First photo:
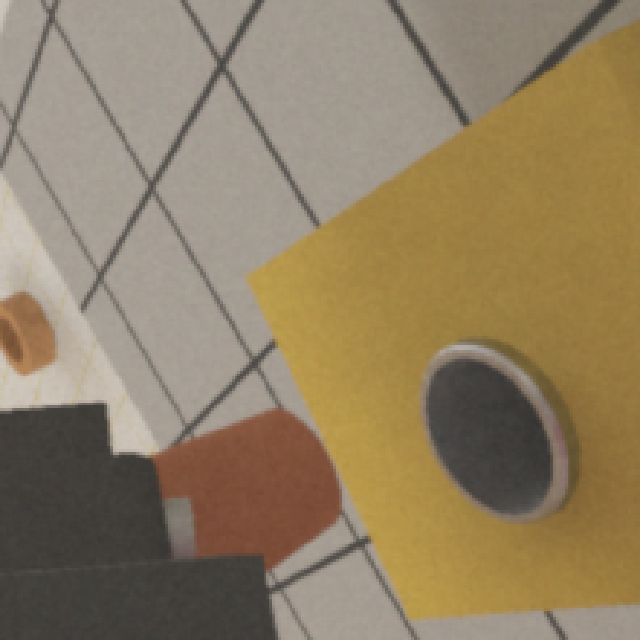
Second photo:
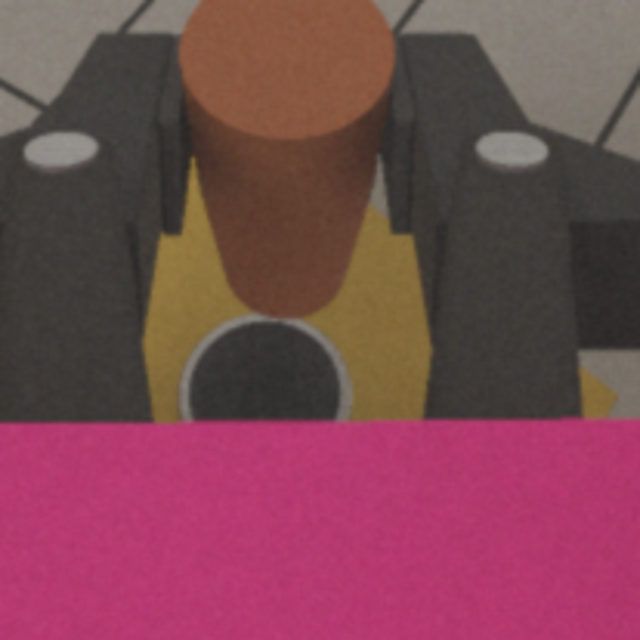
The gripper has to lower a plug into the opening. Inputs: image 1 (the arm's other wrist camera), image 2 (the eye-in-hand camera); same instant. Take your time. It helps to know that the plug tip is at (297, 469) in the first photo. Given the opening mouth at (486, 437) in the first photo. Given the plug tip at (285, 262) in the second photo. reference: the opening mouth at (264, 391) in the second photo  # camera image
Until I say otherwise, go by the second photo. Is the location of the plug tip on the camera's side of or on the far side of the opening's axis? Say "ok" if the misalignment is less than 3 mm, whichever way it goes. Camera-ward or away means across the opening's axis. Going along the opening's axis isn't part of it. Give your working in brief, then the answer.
The second photo: tip at (285, 262), opening at (264, 391)
The first photo: tip at (297, 469), opening at (486, 437)
Let g be the gap along the axis, d the offset away from the second photo's camera, and s the offset to the right in the second photo
s ≈ 2.2 mm
In the second photo it looks 11.7 mm out along the axis: 0.38 g + 0.92 d - 0.02 s = 11.7
In the first photo it looks 14.9 mm out along the axis: 0.81 g + 0.33 d - 0.49 s = 14.9
Solving: g = 17.5 mm, d = 5.6 mm
=> far side
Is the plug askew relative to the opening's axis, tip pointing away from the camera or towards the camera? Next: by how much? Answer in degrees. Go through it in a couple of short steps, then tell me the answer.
Tip at (285, 262)
30 mm back along its center line: (287, 78)
If it were straight, that would be at (287, 78)
The difference has a component of 0.0 px away from the camera
At about 10.58 px/mm, that's 0.0 / 10.58 = 0.0 mm
Its rear end leans asin(0.0 / 30) = 0° that way
=> 0°
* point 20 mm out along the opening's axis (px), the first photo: (314, 533)
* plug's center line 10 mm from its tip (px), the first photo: (206, 518)
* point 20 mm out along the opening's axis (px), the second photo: (262, 303)
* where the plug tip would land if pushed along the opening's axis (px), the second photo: (285, 341)
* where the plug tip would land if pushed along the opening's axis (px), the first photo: (448, 389)
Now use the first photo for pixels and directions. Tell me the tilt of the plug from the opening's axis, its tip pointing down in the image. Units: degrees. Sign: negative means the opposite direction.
0
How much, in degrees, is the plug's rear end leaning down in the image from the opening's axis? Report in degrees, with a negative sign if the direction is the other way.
0
